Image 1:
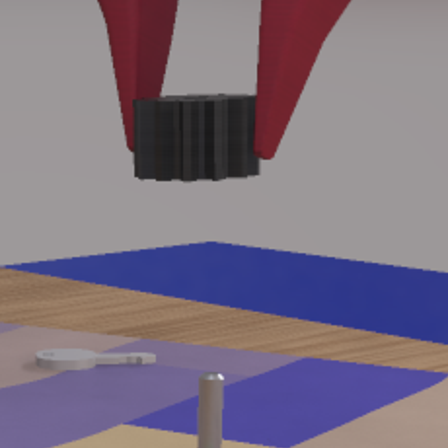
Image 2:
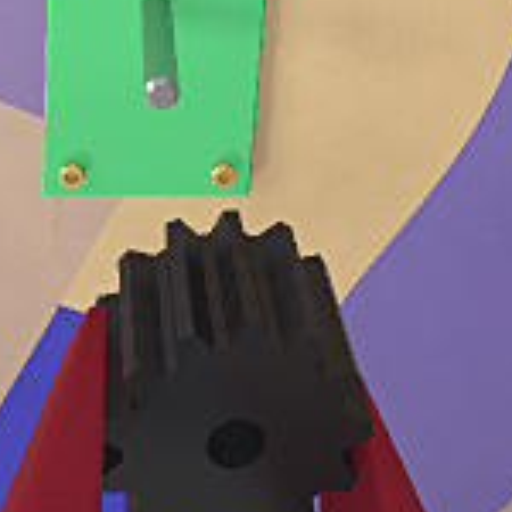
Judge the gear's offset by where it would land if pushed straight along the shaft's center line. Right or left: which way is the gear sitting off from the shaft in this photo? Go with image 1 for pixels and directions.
left
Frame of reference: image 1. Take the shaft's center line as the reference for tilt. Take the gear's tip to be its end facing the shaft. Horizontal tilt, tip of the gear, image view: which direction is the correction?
Left
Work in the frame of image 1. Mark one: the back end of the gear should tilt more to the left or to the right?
right
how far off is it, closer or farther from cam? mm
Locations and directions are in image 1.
farther, 0.9 mm
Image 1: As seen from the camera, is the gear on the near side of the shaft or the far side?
far
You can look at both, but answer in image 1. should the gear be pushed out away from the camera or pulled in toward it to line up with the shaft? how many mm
pulled in toward the camera, 0.9 mm
